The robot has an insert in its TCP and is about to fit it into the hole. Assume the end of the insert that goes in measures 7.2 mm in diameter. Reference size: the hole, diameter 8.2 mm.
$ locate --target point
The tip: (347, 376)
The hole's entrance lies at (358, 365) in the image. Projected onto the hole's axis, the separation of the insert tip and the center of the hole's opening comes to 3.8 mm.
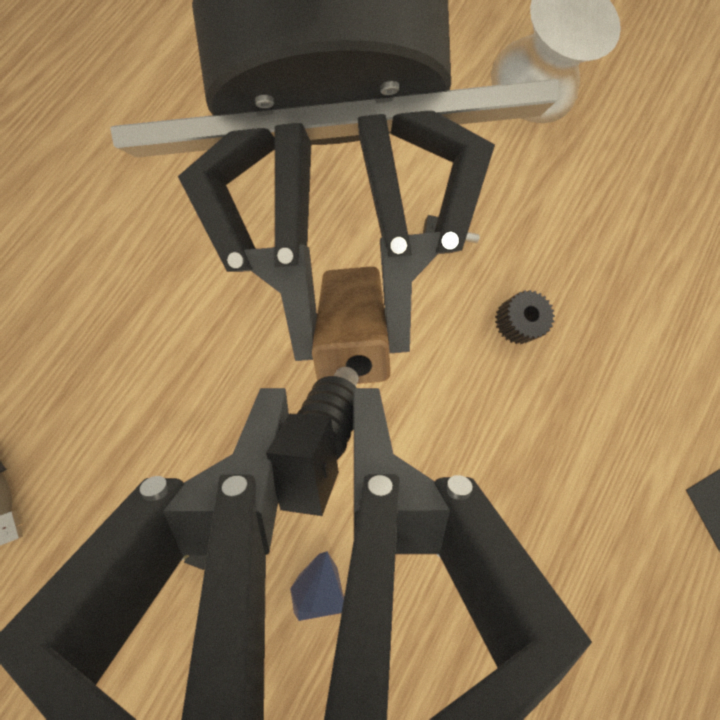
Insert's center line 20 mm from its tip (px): (327, 417)
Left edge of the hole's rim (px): (345, 365)
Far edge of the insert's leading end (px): (346, 386)
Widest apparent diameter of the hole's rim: 27 px
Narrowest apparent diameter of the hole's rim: 21 px
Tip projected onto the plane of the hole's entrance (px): (347, 369)
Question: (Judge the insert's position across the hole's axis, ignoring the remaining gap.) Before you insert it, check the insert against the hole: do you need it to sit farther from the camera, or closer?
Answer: Closer
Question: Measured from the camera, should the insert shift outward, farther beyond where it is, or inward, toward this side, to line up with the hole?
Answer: Inward
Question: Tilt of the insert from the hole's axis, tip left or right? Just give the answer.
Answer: Right
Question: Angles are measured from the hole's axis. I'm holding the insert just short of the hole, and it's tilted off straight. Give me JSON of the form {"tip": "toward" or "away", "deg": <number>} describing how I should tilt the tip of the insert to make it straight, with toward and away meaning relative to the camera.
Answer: {"tip": "toward", "deg": 5}
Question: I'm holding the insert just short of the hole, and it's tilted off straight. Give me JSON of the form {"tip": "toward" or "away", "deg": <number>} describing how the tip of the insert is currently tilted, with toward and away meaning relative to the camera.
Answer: {"tip": "away", "deg": 5}
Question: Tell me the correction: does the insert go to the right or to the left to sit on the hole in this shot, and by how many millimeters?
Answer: To the right, 3.6 millimeters
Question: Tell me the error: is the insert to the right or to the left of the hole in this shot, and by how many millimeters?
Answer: To the left, 3.6 millimeters
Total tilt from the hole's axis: 15°
